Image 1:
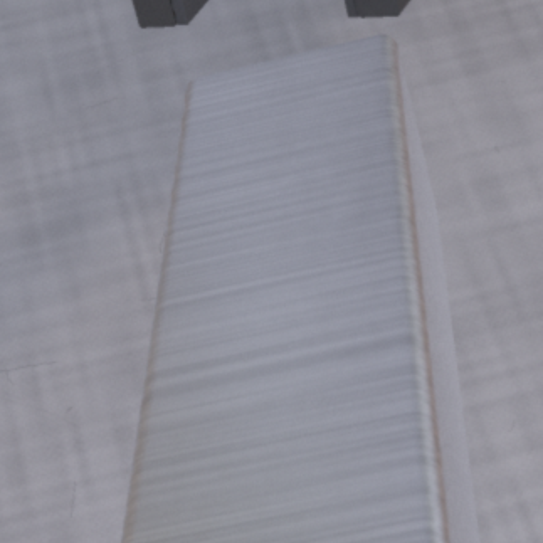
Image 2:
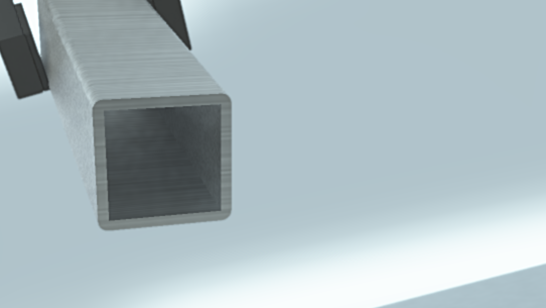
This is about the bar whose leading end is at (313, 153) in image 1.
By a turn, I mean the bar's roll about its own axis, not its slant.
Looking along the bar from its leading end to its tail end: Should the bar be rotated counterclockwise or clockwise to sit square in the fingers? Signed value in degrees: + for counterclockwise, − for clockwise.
14
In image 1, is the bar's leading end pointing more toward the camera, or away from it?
away
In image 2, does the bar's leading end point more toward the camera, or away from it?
toward
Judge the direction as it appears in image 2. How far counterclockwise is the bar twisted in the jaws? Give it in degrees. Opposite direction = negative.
-14
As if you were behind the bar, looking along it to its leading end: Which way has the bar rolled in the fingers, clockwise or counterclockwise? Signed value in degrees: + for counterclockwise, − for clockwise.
14
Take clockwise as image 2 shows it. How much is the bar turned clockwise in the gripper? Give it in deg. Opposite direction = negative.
14
